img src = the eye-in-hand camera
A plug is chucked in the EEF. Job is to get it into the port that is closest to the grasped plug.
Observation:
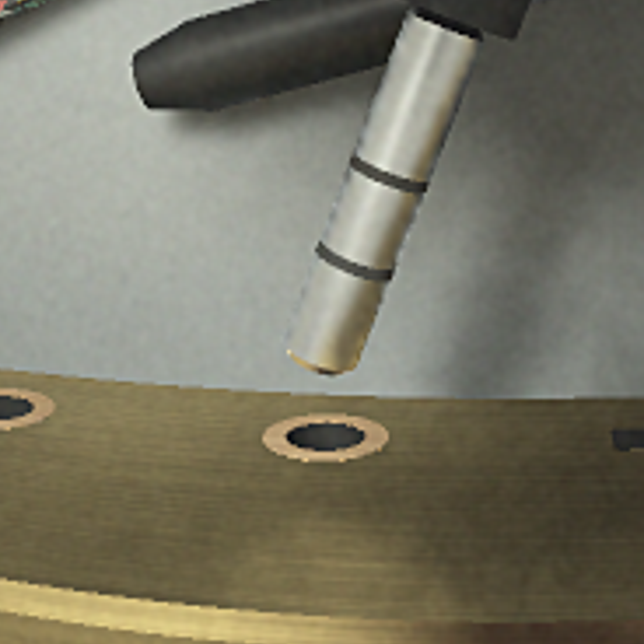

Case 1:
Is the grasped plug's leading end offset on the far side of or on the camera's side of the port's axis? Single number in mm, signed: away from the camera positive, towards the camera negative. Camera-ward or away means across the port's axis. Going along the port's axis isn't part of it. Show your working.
Tip at (315, 362), port at (325, 436)
Gap along the axis ≈ 8.2 mm
Pushed straight in, it lands at (319, 455)
Its miss has a component of 18.2 px towards the camera
Scale that way ≈ 4.41 px/mm
Offset = 18.2 / 4.41 = 4.1 mm
Final answer: -4.1
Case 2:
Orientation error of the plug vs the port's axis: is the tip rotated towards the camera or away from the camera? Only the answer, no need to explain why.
Away
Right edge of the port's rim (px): (365, 435)
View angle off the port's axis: 68°
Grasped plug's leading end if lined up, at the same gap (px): (322, 346)
